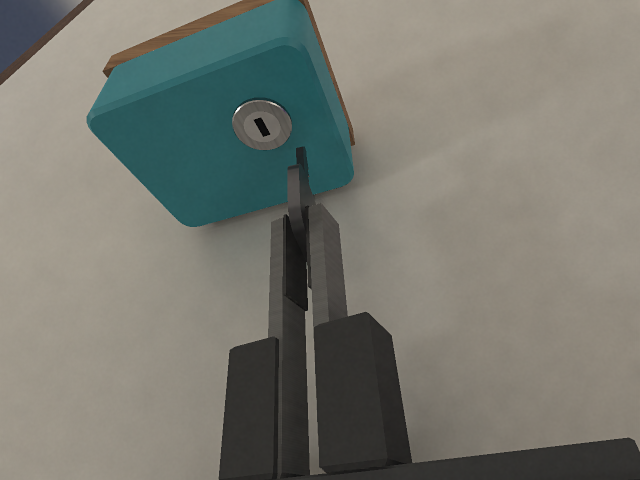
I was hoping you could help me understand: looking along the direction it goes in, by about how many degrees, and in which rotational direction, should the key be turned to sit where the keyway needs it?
6° counterclockwise
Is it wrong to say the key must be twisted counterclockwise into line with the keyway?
No
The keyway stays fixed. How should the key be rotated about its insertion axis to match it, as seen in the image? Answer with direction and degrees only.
counterclockwise 6 degrees
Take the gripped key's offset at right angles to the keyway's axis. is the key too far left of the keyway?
no
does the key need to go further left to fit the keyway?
yes
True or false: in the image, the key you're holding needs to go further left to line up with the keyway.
True
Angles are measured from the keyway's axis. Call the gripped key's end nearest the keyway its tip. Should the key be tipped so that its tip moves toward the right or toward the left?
Its tip should move toward the right.
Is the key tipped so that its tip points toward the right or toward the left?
Its tip points toward the left.
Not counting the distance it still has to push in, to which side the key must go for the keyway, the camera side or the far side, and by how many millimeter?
To the camera side, 3.3 mm.
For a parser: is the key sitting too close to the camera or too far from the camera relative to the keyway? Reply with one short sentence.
It is too far from the camera.
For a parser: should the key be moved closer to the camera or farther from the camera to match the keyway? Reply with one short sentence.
It should be moved closer to the camera.
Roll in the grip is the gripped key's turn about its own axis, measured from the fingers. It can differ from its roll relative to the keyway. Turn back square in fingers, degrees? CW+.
-15°
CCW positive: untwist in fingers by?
+15°
